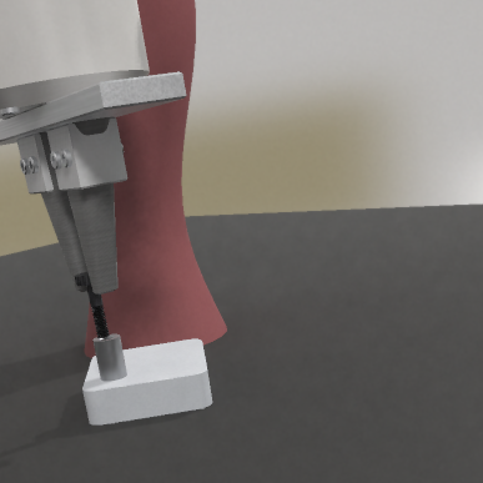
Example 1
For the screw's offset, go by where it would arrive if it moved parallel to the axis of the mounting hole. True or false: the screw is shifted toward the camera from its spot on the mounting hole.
True

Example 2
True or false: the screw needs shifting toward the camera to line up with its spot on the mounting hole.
False

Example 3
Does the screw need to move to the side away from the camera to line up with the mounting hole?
Yes

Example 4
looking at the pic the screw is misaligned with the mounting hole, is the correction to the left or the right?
to the right
